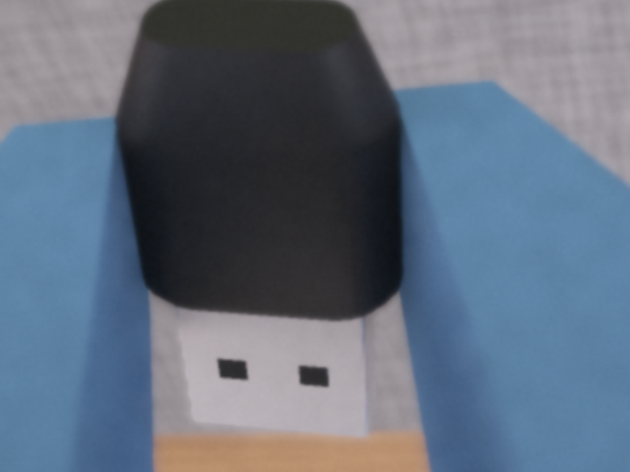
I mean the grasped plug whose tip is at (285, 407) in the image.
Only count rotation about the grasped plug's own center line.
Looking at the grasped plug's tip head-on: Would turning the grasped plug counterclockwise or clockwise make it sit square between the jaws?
Clockwise
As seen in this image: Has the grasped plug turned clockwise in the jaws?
Yes
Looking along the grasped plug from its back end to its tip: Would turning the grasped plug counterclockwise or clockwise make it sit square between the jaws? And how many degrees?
15 degrees counterclockwise
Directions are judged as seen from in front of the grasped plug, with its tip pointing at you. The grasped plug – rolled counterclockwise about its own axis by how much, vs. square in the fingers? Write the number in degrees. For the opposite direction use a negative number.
15
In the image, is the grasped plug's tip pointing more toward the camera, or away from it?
Away
